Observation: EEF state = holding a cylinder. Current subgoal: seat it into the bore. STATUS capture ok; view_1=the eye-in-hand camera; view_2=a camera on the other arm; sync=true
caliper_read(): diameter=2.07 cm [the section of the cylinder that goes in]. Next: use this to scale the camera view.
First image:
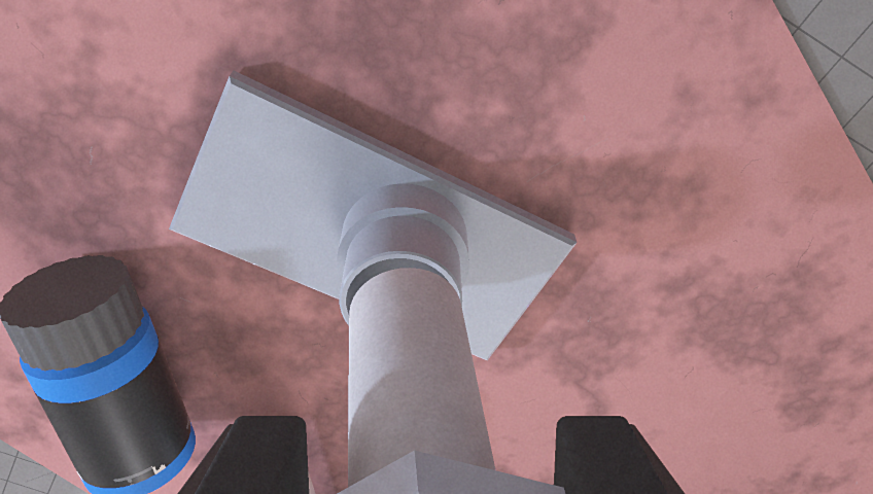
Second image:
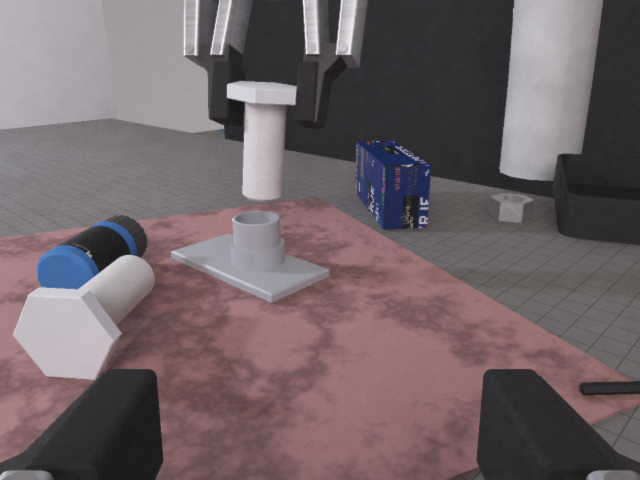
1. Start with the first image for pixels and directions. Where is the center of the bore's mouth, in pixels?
(400, 303)
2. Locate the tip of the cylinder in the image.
(405, 307)
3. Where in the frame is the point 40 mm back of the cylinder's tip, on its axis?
(422, 483)
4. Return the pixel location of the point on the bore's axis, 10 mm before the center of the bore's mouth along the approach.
(398, 335)
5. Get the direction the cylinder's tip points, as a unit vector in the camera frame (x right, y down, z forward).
[-0.09, -0.53, 0.84]
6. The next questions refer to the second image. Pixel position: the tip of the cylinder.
(262, 197)
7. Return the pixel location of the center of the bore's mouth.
(256, 217)
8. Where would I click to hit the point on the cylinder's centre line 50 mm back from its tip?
(266, 101)
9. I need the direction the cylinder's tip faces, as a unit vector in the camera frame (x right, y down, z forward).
[-0.08, 0.93, 0.37]
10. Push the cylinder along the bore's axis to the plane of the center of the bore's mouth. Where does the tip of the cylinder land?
(262, 214)
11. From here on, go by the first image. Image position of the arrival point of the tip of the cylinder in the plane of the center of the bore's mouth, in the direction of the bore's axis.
(406, 278)
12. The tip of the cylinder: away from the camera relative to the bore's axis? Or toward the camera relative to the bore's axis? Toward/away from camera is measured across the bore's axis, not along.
Toward
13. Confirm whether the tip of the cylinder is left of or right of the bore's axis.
Right
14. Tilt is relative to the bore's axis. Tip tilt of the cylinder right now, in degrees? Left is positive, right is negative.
+5°
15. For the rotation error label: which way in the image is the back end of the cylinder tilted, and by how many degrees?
Right, 5°
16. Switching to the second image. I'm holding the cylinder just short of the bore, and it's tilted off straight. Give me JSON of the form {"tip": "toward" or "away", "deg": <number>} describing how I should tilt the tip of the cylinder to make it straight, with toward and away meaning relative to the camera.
{"tip": "toward", "deg": 2}
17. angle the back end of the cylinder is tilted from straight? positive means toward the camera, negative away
+2°
